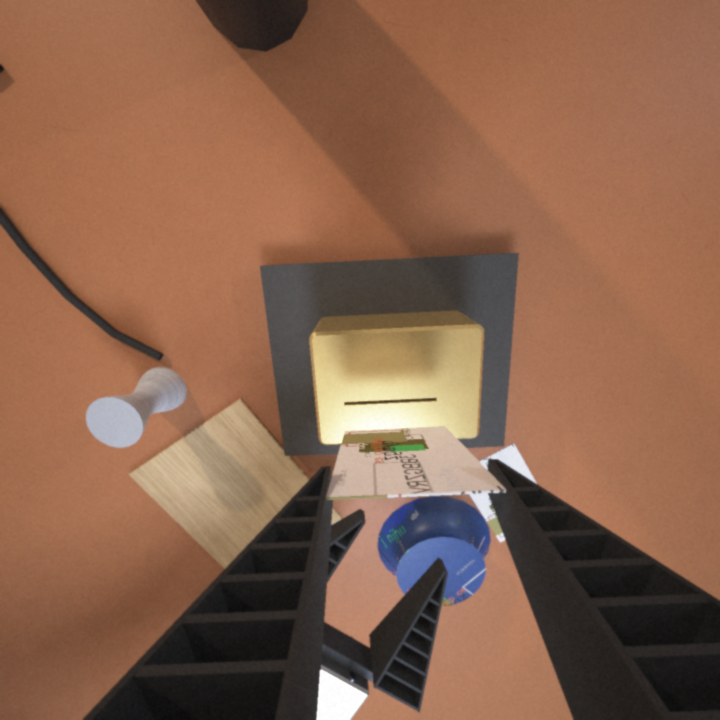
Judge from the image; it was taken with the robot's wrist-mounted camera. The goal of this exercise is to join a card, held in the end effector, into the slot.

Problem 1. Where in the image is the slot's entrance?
[390, 401]
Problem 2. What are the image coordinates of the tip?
[394, 428]
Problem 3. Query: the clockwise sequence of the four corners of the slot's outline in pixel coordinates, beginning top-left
[344, 402], [435, 398], [435, 401], [345, 405]
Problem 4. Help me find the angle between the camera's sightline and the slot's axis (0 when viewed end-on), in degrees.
24°
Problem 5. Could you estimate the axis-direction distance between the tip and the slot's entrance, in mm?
24 mm
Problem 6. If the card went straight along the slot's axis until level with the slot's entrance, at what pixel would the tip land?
[391, 410]
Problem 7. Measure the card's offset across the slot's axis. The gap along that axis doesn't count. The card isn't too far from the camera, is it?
Yes, it is.
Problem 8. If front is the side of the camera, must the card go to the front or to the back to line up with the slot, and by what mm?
To the front, 5 mm.
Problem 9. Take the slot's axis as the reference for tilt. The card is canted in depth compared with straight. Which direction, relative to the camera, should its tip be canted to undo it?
Toward the camera
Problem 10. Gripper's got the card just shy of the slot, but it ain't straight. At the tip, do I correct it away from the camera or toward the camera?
Toward
